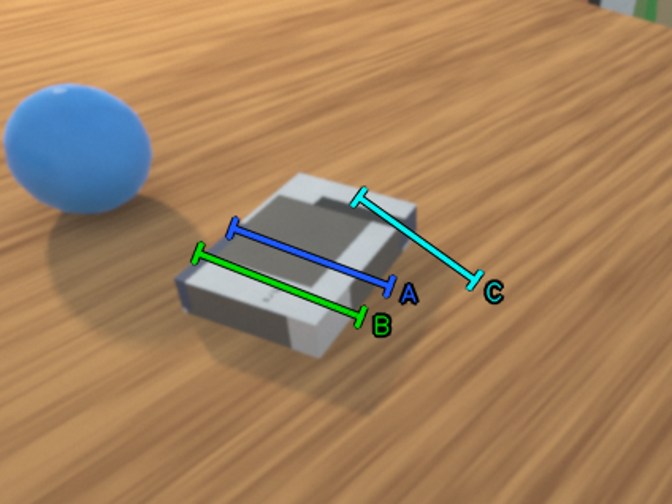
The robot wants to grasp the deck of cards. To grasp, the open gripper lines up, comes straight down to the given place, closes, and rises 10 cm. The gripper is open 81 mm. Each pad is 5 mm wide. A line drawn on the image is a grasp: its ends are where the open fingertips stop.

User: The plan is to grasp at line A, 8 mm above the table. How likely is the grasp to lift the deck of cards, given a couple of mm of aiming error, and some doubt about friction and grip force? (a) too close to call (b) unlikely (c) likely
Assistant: c
